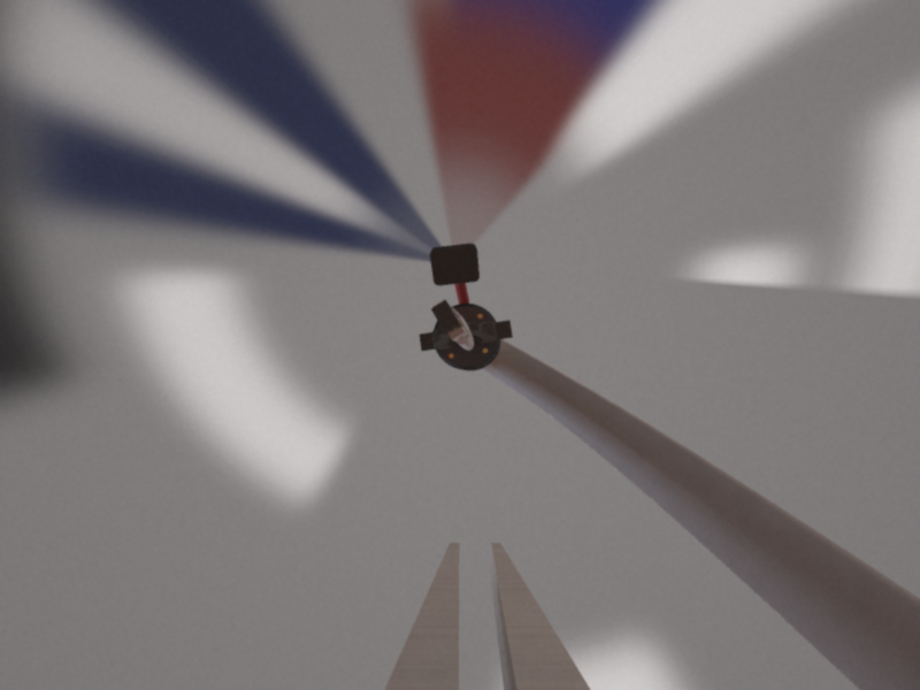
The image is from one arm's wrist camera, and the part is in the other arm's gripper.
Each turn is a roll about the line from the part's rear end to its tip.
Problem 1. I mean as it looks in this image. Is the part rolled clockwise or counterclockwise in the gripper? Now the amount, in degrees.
22° counterclockwise

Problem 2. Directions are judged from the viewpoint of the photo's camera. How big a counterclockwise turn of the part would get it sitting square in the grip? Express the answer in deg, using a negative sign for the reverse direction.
-22

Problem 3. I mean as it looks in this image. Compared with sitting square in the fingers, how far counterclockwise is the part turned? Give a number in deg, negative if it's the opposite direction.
22
